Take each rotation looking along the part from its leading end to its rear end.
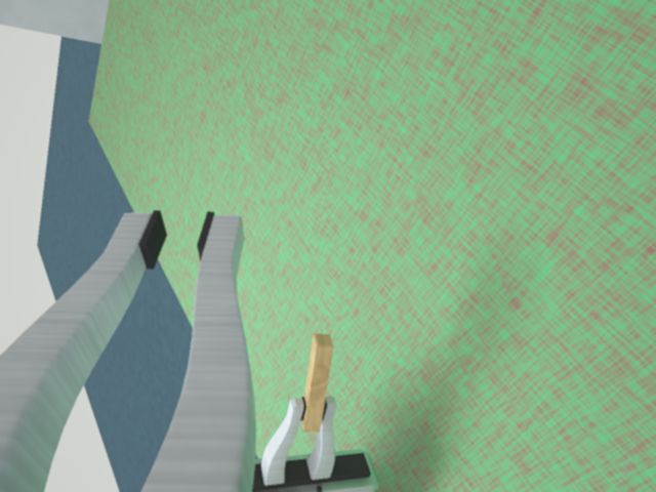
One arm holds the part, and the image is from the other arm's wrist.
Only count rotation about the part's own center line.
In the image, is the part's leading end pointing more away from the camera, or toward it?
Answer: Toward
